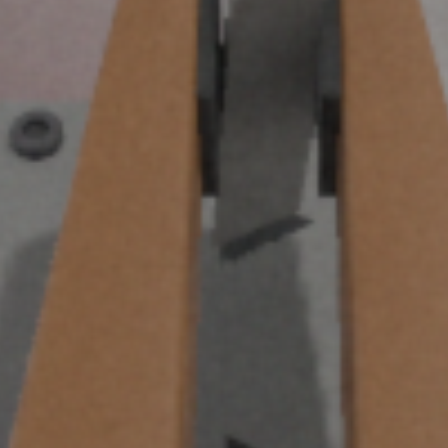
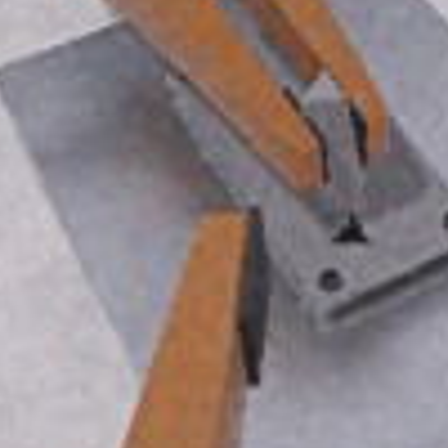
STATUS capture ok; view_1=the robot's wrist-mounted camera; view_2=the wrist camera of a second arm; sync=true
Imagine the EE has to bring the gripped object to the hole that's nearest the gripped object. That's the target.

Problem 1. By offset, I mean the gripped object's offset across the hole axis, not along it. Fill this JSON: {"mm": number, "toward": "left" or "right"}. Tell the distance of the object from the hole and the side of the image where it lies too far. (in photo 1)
{"mm": 1.2, "toward": "left"}

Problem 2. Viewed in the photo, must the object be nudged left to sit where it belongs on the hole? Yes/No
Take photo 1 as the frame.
No

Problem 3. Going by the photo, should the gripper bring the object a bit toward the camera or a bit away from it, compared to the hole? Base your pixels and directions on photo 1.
A bit away from the camera, 3.4 mm.

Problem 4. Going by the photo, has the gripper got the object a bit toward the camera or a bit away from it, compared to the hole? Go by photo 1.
A bit toward the camera, 3.4 mm.

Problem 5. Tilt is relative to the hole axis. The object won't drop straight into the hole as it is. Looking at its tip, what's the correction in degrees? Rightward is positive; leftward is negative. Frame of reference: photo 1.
+4°

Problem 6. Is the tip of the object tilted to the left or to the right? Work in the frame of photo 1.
The tip is tilted to the left.

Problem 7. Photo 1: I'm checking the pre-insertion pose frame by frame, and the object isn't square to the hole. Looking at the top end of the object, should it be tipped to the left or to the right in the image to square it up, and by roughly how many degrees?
To the left, about 4°
